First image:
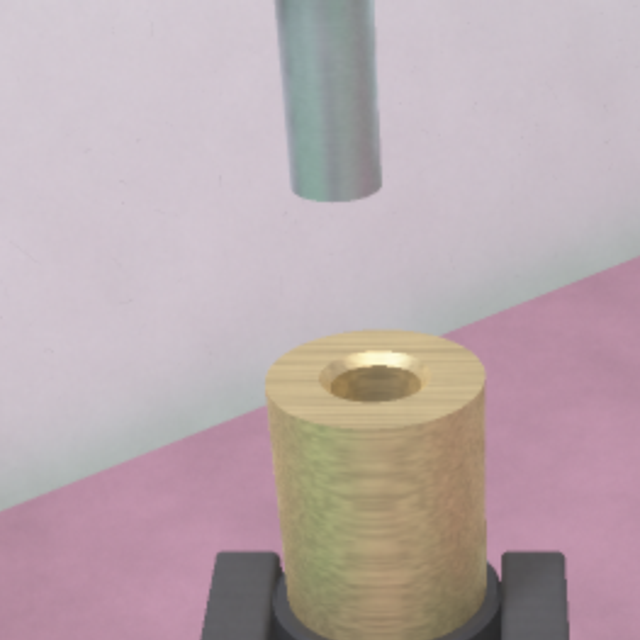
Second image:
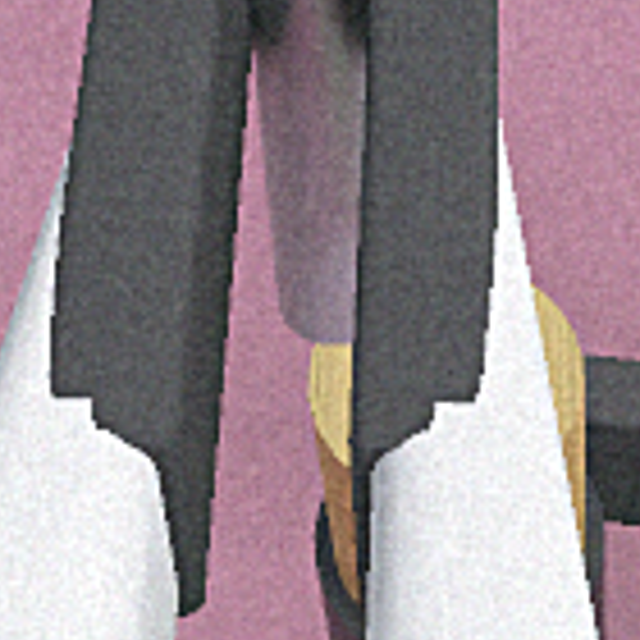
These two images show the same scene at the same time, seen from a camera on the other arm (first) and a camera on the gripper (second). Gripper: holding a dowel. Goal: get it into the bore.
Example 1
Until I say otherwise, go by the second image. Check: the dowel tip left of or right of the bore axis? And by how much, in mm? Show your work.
Tip at (337, 294), bore at (445, 375)
Gap along the axis ≈ 14.6 mm
Pushed straight in, it lands at (353, 412)
Its miss has a component of 95.7 px left
Scale that way ≈ 14.56 px/mm
Offset = 95.7 / 14.56 = 6.6 mm
Answer: left, 6.6 mm
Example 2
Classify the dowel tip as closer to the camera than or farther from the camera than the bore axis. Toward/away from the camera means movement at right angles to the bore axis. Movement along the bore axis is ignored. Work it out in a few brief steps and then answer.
The second image: tip at (337, 294), bore at (445, 375)
The first image: tip at (336, 184), bore at (375, 376)
Let g be the gap along the axis, d the offset away from the second image's camera, and s the offset to the right in the second image
s ≈ -6.6 mm
In the second image it looks 5.7 mm out along the axis: 0.52 g + 0.85 d + 0.03 s = 5.7
In the first image it looks 15.9 mm out along the axis: 0.9 g + 0.03 d - 0.44 s = 15.9
Solving: g = 14.5 mm, d = -1.9 mm
Answer: closer
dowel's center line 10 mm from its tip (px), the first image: (328, 61)
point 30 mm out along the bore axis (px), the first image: (354, 5)
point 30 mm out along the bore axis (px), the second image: (423, 113)
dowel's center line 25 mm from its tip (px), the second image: (320, 49)
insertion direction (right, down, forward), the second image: [0.04, 0.66, 0.75]
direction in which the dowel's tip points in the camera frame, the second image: [0.00, 0.67, 0.74]
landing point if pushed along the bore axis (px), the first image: (347, 345)
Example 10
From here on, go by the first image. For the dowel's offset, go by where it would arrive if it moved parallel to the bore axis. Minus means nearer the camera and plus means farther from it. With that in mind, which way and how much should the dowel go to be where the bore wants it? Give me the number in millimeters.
-6.5 mm
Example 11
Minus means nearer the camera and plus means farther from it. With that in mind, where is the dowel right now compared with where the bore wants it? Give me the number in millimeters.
+6.5 mm
